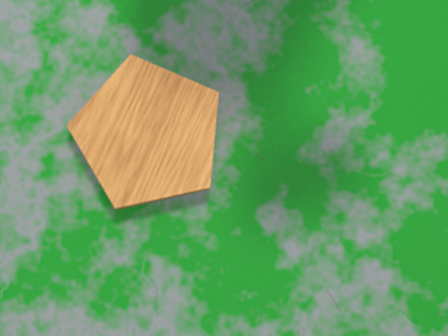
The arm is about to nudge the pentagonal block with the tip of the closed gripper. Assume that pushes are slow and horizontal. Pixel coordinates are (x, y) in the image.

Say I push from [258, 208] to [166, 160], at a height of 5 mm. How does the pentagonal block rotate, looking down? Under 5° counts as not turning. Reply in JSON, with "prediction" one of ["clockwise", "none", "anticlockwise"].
{"prediction": "clockwise"}
